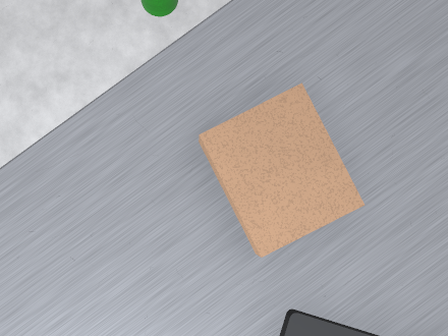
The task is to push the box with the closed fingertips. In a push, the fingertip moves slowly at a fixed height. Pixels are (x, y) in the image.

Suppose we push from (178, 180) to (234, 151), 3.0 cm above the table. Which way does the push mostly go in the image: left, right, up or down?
right

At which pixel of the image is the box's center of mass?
(277, 171)

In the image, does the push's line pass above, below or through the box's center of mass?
Above it

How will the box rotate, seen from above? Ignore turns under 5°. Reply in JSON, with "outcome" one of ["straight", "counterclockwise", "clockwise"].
{"outcome": "clockwise"}
